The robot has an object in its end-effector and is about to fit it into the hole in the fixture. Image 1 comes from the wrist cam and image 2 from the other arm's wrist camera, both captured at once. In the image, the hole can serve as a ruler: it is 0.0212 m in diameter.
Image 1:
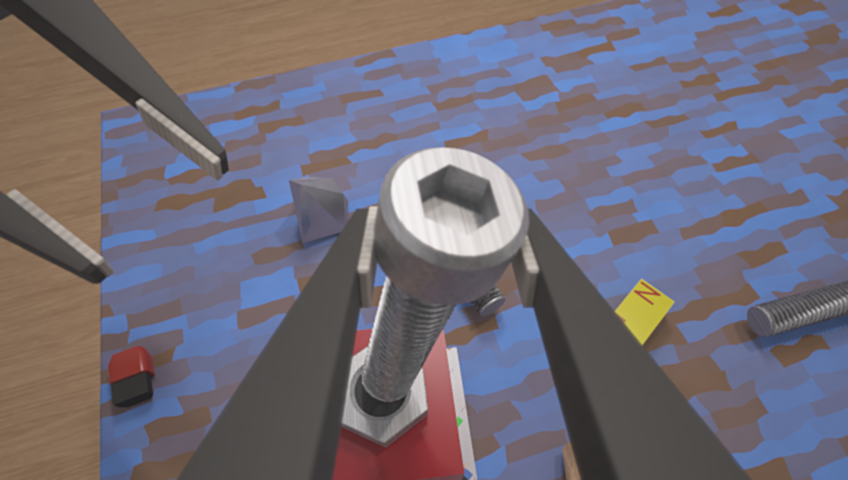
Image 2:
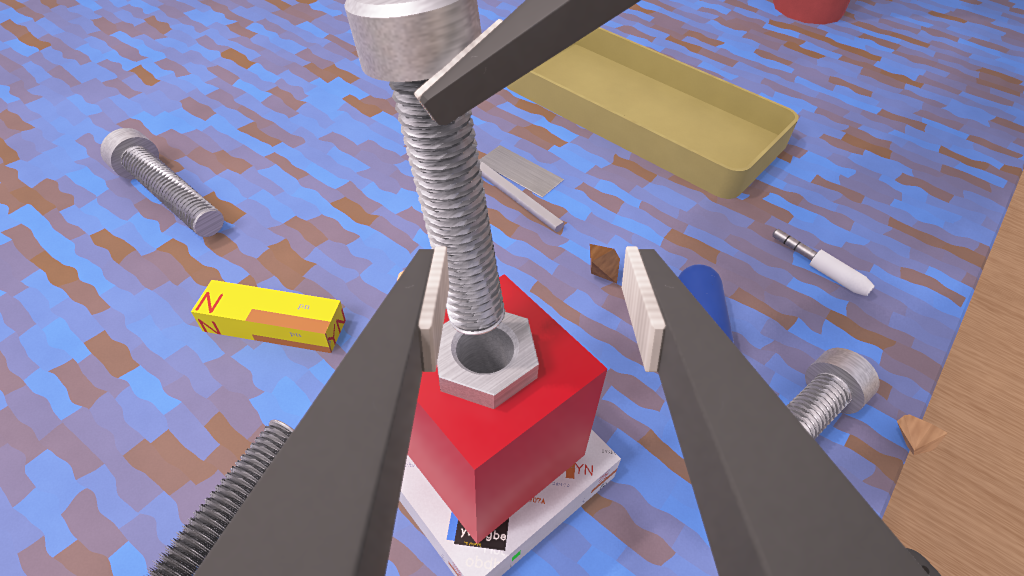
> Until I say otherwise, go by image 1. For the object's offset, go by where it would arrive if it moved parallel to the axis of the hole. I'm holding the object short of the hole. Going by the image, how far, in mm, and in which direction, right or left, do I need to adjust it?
3.8 mm, left
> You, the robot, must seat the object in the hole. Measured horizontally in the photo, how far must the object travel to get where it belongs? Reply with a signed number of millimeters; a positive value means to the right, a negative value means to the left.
-3.8 mm
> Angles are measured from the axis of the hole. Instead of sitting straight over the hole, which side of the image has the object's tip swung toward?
Left
